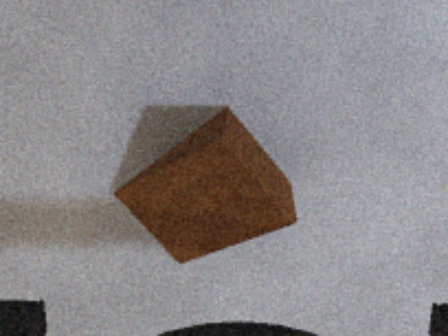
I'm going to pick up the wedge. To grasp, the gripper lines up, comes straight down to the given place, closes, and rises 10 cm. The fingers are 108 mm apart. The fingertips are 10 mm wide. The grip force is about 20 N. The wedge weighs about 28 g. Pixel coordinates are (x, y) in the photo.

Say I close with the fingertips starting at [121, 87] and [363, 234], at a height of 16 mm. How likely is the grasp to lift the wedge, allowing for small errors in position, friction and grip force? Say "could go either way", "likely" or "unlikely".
likely
